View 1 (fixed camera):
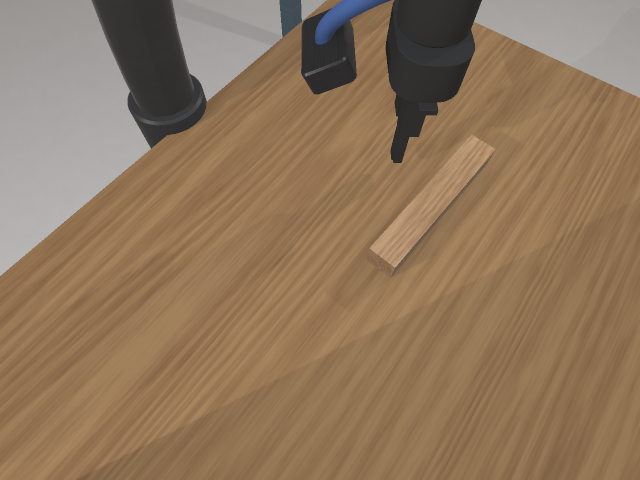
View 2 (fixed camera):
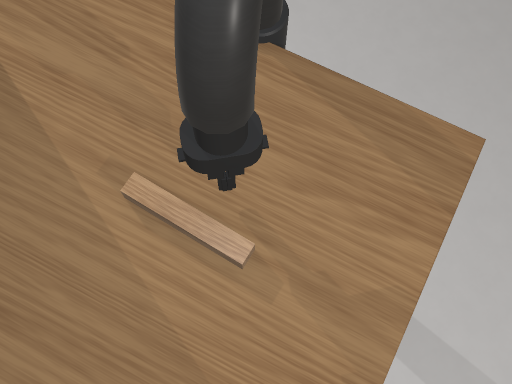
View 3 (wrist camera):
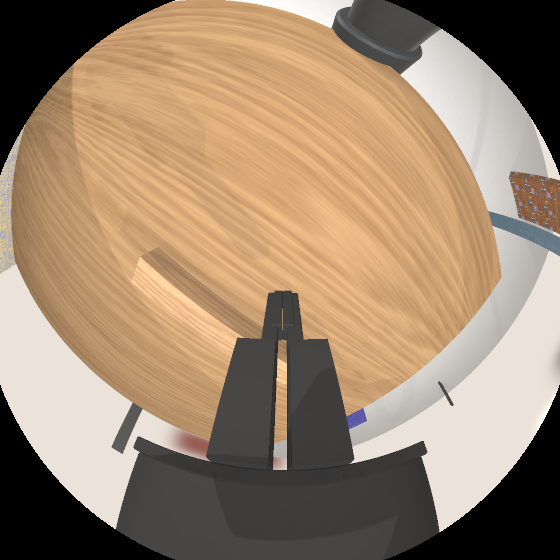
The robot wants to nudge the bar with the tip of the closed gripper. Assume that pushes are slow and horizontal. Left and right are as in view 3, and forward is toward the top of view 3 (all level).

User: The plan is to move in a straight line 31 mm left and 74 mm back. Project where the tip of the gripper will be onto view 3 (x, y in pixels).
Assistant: (251, 359)

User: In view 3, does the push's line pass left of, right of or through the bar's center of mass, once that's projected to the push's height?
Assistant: Right of it

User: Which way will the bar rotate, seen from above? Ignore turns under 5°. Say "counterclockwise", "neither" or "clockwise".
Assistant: clockwise

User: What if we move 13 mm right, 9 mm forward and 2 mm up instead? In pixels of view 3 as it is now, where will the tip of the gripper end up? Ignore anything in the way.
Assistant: (300, 288)

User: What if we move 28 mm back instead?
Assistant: (282, 325)

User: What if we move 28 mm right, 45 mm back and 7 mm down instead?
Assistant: (312, 334)

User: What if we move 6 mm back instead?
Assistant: (282, 303)
